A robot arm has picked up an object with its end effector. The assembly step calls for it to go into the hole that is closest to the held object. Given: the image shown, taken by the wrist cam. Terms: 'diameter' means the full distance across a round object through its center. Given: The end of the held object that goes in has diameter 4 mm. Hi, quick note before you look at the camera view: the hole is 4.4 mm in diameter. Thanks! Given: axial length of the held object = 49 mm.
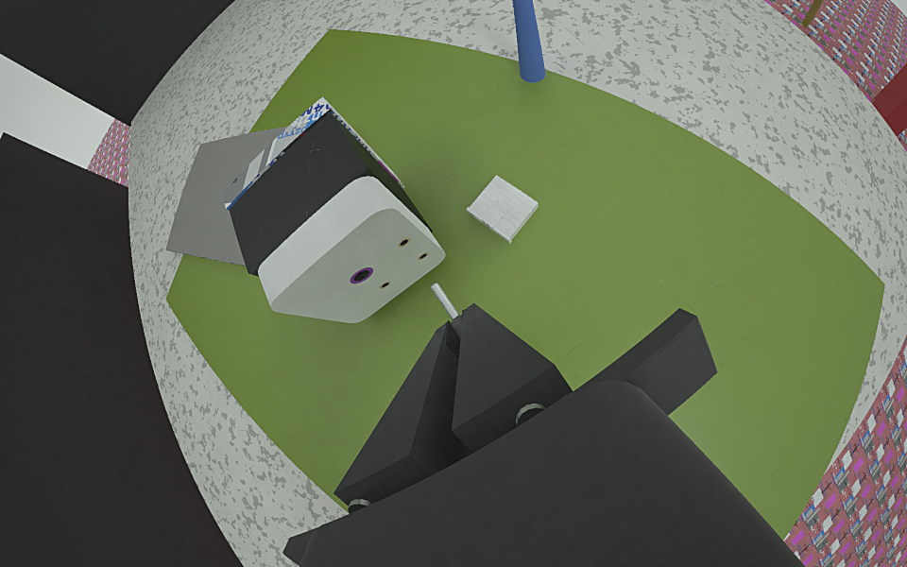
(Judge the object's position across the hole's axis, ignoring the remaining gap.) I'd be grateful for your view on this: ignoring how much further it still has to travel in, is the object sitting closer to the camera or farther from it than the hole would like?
closer
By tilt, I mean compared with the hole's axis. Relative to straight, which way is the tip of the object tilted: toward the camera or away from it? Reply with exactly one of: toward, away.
toward
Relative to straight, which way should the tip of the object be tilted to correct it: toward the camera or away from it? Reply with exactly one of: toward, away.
away
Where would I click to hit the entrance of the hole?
[404, 242]
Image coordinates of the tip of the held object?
[433, 284]
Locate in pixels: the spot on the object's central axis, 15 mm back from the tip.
[452, 312]
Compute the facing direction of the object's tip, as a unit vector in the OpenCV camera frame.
[-0.56, -0.81, 0.19]
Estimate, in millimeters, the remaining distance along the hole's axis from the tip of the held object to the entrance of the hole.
26.4 mm
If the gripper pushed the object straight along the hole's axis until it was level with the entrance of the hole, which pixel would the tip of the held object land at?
[404, 239]
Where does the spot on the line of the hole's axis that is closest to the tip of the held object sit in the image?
[433, 287]
